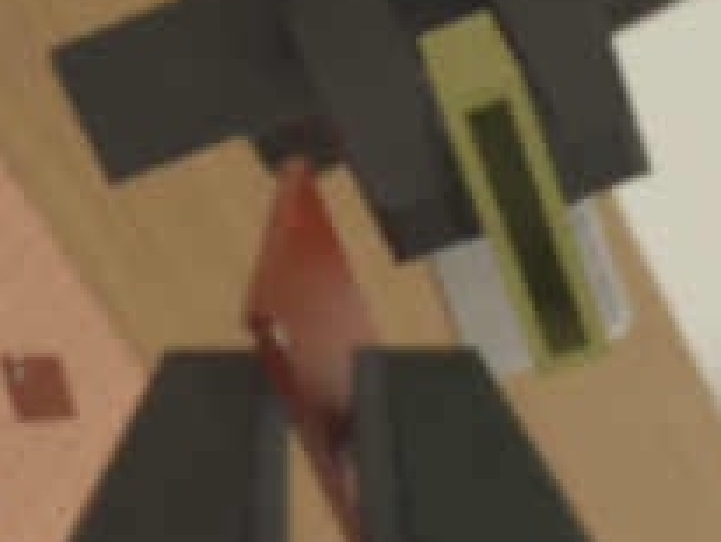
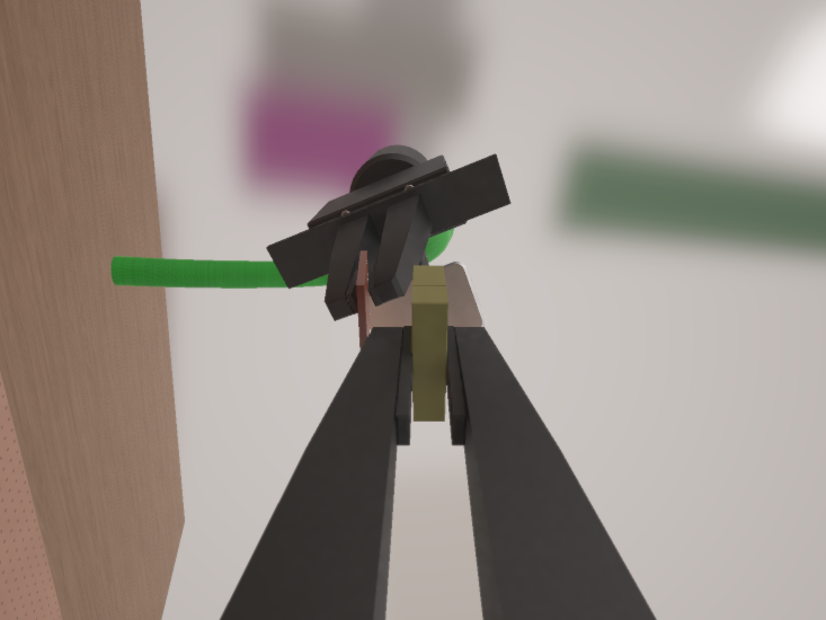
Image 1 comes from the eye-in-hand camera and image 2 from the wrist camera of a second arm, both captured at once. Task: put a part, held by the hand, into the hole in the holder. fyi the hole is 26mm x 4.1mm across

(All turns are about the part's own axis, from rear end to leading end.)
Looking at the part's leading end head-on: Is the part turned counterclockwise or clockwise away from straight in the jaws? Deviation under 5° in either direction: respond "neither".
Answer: Clockwise
